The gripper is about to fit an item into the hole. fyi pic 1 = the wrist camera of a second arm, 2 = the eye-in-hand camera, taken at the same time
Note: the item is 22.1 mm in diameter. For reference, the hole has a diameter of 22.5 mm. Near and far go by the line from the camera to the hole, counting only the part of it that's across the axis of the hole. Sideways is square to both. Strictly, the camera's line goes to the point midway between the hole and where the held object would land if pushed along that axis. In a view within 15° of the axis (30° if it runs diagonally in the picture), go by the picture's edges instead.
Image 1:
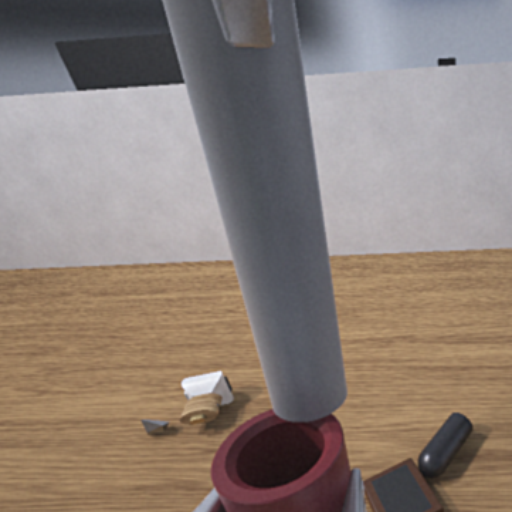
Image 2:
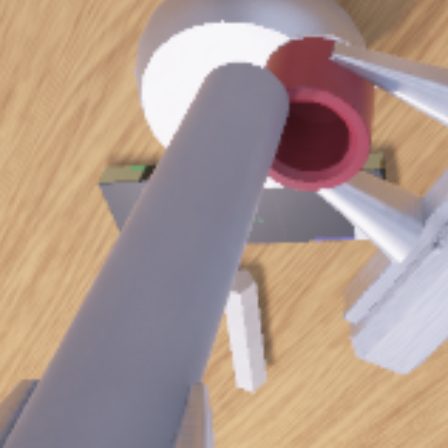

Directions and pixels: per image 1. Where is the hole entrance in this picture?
x=280, y=446
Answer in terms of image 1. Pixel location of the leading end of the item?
x=310, y=396
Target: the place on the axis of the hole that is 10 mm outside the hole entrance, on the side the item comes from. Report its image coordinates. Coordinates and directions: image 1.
x=270, y=419
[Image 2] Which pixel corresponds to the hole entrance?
x=306, y=141
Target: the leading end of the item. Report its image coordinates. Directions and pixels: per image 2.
x=244, y=101
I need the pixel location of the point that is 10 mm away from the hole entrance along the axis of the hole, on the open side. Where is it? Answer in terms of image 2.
x=301, y=165
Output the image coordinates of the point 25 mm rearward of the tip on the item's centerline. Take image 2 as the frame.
x=219, y=159
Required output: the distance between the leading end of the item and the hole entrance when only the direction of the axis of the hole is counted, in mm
0.7
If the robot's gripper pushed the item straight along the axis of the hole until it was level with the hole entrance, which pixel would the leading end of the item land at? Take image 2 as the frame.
x=245, y=99
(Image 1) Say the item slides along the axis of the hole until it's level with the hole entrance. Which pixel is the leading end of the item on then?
x=311, y=398
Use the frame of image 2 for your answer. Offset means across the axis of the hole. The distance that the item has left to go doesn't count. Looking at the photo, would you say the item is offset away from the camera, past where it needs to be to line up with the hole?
No
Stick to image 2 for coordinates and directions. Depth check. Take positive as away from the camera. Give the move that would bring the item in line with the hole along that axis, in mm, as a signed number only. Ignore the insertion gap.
+7.3
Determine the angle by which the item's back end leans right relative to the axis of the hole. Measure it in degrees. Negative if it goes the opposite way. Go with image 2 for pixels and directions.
-1
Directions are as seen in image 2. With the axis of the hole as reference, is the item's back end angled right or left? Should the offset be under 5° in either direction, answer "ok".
ok
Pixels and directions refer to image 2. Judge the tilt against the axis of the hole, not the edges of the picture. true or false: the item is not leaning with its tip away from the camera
false
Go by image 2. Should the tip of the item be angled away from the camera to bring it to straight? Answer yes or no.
no
